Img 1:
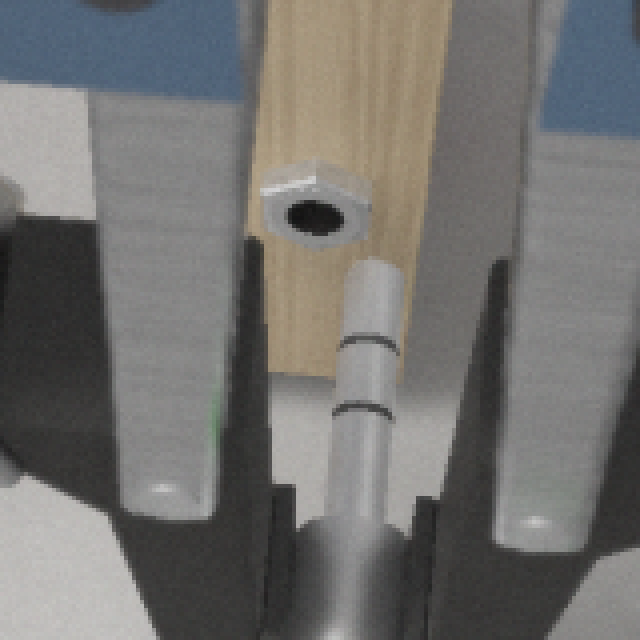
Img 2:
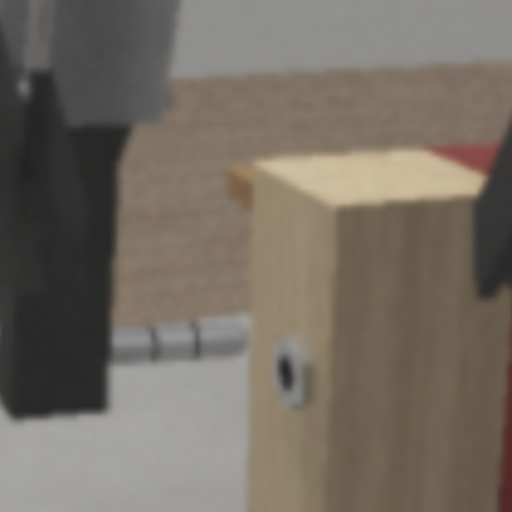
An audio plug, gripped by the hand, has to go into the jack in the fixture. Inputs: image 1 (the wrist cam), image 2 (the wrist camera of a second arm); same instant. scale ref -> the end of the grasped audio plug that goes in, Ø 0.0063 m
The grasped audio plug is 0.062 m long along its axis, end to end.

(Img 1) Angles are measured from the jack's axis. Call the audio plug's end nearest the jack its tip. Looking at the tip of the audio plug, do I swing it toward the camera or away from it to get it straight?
Toward
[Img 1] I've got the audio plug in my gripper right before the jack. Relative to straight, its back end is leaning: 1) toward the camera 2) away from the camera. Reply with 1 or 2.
1
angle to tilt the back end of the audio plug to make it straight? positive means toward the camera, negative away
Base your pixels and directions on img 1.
-2°
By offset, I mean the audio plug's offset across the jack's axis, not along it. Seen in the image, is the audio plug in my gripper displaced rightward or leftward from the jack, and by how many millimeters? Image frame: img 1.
Rightward, 7.2 mm
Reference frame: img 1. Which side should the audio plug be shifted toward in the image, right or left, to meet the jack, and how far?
Left, 7.2 mm
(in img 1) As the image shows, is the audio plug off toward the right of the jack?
Yes
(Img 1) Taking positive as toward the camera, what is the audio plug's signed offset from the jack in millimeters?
+10.5 mm
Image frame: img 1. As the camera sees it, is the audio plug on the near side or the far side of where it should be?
the near side
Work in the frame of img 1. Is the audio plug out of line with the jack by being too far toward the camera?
Yes
